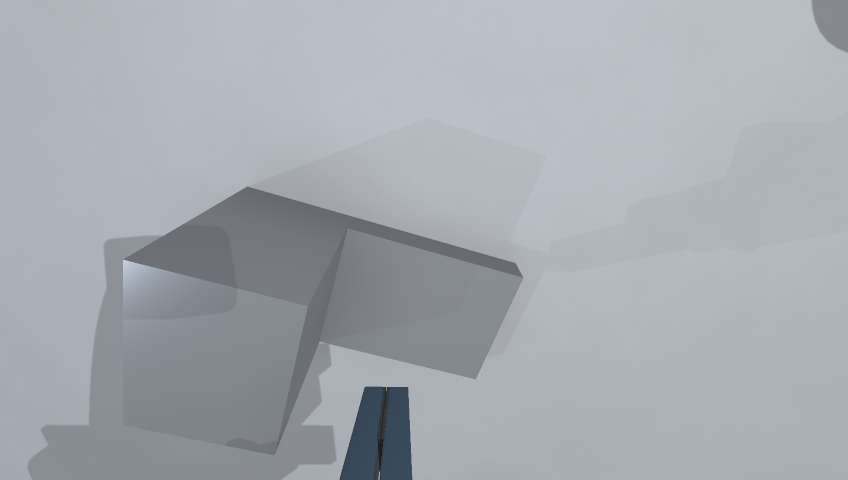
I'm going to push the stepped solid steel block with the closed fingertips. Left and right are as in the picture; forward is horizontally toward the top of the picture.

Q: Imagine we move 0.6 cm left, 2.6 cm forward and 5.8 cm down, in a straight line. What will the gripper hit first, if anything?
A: The stepped solid steel block
